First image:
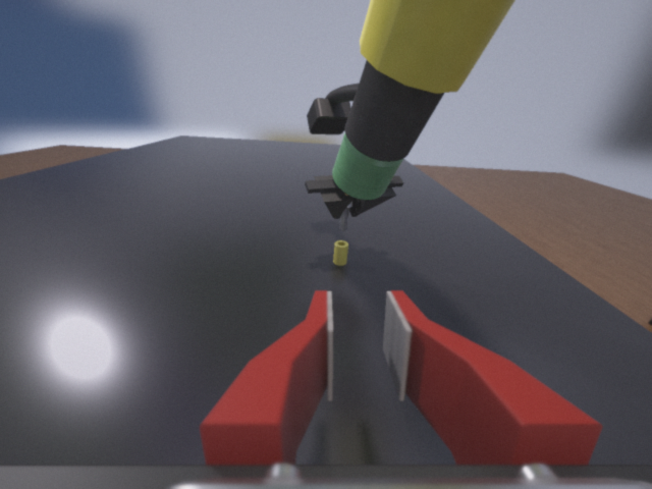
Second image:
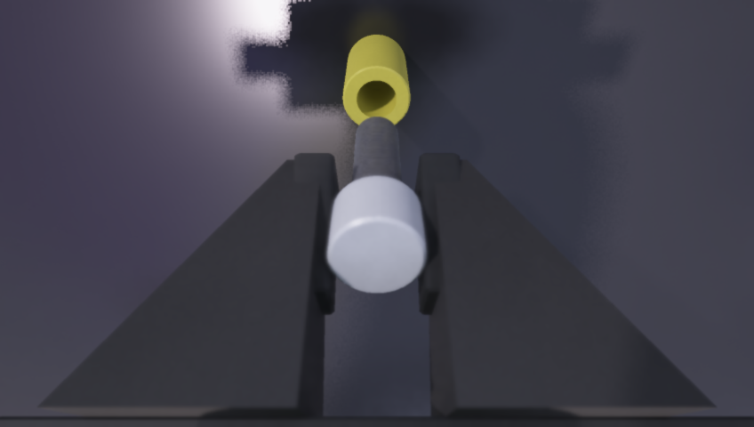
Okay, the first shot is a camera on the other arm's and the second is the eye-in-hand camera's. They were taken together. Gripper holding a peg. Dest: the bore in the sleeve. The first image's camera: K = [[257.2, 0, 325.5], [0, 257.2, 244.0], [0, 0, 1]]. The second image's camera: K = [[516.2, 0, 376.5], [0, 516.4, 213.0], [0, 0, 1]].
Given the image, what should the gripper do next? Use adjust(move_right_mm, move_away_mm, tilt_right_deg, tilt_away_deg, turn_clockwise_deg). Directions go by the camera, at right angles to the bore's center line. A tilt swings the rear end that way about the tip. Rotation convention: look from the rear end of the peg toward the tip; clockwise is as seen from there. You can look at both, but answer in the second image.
adjust(-0.1, 0.1, 0, 0, 0)
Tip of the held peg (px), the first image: [343, 229]
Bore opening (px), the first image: [341, 243]
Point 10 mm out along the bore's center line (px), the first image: [342, 236]
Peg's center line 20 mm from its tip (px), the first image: [344, 213]
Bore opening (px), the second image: [376, 99]
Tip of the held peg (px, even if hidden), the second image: [377, 134]
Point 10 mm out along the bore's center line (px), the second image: [376, 116]
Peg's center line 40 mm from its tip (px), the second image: [377, 252]
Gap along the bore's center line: 19.6 mm
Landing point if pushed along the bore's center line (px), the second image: [377, 99]
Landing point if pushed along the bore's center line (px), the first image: [341, 243]

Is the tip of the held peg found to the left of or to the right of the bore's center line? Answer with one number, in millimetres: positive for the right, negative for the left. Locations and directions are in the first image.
0.0
